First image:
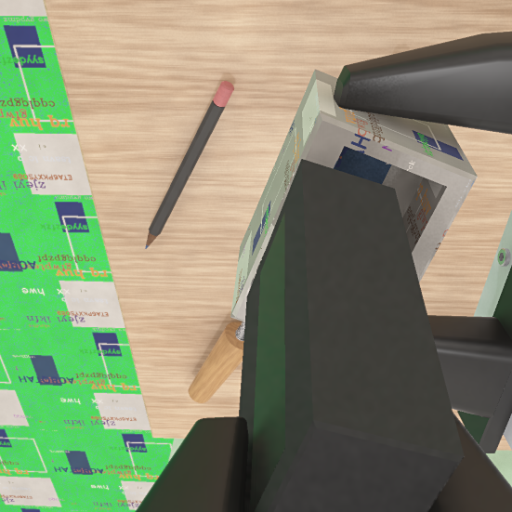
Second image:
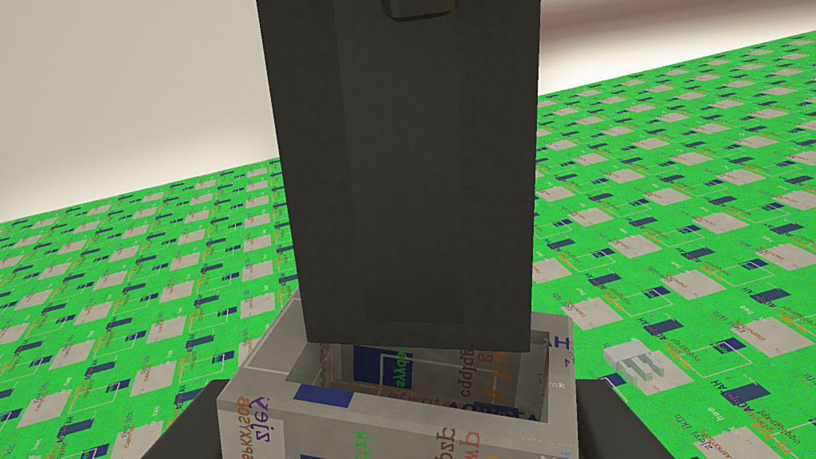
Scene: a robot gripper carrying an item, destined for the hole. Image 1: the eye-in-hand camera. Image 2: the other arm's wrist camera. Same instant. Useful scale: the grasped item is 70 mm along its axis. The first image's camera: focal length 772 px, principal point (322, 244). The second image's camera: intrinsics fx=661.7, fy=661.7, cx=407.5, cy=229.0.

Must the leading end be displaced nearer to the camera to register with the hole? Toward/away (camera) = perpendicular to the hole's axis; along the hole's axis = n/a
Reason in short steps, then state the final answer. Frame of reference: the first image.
The first image: leading end at (317, 243), hole at (357, 244)
The second image: leading end at (424, 314), hole at (425, 354)
Let g be the gap along the axis, d the offset away from the first image's camera, and s the offset to the right in the first image
s ≈ -8.1 mm
In the first image it looks -1.7 mm out along the axis: 0.46 g + 0.89 d + 0.05 s = -1.7
In the second image it looks 6.5 mm out along the axis: 0.82 g - 0.21 d - 0.54 s = 6.5
Solving: g = 2.0 mm, d = -2.5 mm
Answer: No
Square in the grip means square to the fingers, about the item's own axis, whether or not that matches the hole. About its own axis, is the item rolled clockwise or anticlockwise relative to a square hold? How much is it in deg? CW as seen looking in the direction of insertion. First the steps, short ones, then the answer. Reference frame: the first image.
Across its leading end, its midline runs from (275, 230) to (359, 255)
Square in the fingers, that would run from (273, 245) to (362, 241)
So it's rolled about 22° clockwise
Answer: 22° clockwise
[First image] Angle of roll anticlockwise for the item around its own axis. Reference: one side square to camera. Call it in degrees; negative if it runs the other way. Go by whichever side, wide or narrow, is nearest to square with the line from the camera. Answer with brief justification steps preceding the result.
Across its leading end, its midline runs from (275, 230) to (359, 255)
Square to the camera, that would run from (273, 246) to (362, 240)
So it's rolled about 24° clockwise
Answer: -24
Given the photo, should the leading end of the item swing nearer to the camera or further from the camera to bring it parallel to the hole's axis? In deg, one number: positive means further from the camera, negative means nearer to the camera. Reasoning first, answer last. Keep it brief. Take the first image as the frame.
If it were straight, the item would be seen about 27° from end-on
It's seen about 32° from end-on
Its back end leans 32 - 27 = 5° further from the camera, so its leading end points nearer to the camera
Answer: 5
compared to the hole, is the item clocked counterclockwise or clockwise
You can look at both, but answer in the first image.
counterclockwise
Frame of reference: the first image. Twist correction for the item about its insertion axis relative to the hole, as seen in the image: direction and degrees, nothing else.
clockwise 3°
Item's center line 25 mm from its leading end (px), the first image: (323, 318)
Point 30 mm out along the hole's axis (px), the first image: (370, 323)
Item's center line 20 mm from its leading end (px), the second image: (418, 203)
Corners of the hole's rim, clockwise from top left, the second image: (331, 302), (549, 332), (547, 423), (284, 381)
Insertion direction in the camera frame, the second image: [-0.03, 0.91, 0.42]
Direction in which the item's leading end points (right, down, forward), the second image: [0.06, 0.90, 0.44]
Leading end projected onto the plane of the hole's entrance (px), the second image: (423, 324)
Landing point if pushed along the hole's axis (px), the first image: (317, 238)
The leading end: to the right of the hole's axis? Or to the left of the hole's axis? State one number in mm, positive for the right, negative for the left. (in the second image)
-0.6
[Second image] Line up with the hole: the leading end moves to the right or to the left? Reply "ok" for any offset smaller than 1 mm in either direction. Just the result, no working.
ok
